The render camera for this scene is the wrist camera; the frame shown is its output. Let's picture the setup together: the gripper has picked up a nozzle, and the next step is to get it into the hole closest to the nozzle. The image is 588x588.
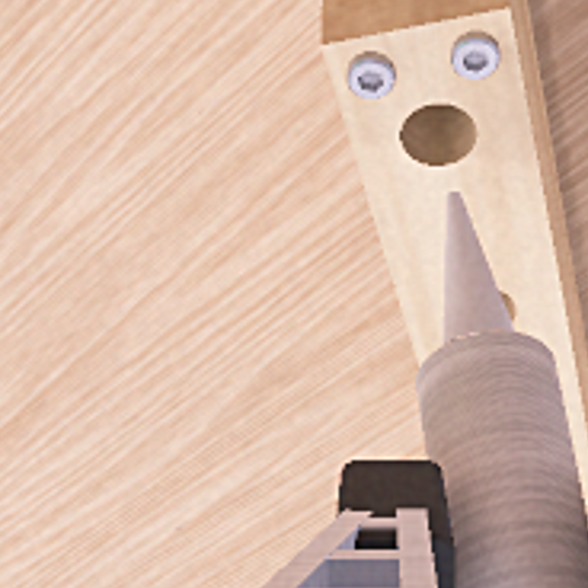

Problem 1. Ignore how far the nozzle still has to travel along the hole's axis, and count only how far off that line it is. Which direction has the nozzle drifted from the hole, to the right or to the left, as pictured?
It has drifted to the right.
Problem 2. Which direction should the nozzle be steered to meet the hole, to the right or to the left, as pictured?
It should be steered to the left.
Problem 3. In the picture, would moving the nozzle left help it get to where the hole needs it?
Yes
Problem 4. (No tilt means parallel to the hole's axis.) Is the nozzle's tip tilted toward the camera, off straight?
Yes.
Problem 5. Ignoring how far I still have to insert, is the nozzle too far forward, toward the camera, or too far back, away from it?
It's too far forward.
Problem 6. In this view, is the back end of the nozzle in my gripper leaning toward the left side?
No
